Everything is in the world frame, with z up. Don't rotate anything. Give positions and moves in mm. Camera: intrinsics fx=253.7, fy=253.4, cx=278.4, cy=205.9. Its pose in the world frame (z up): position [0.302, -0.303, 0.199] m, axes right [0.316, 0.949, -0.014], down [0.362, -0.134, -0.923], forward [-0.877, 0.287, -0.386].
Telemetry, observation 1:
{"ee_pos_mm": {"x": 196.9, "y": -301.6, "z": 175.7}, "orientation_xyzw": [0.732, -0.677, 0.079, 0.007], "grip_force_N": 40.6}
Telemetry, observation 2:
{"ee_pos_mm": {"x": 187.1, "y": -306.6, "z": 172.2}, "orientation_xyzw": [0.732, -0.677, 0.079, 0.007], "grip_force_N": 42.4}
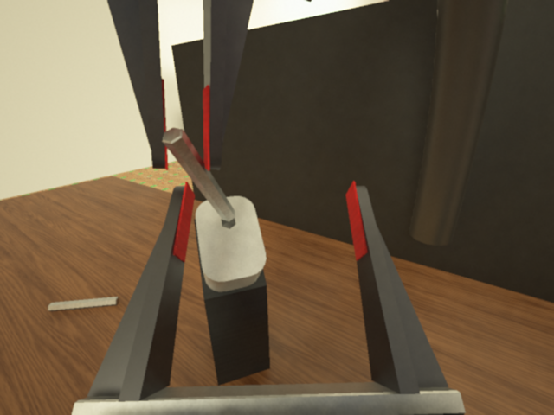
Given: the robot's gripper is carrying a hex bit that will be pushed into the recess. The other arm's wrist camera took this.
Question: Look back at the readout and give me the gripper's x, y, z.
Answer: {"x": 187.1, "y": -306.6, "z": 172.2}
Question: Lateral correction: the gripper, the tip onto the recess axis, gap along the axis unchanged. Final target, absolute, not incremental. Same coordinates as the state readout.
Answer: {"x": 188.3, "y": -307.0, "z": 171.2}
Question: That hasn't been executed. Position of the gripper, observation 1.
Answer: {"x": 196.9, "y": -301.6, "z": 175.7}
